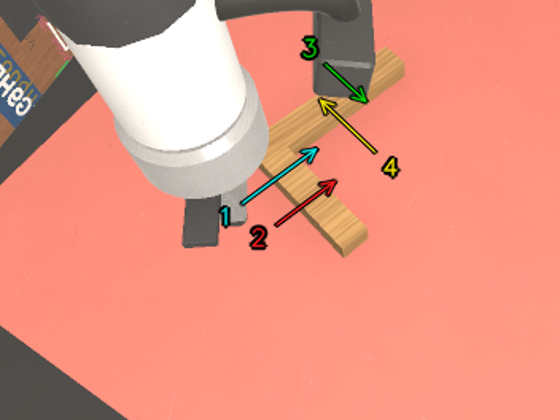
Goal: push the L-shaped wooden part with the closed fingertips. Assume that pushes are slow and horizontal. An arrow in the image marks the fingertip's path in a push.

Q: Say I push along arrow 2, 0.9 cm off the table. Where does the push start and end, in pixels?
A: From (276, 224) to (334, 181)

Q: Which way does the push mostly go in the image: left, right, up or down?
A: right

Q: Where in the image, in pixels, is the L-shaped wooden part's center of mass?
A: (323, 143)

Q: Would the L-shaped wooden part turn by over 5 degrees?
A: Yes.
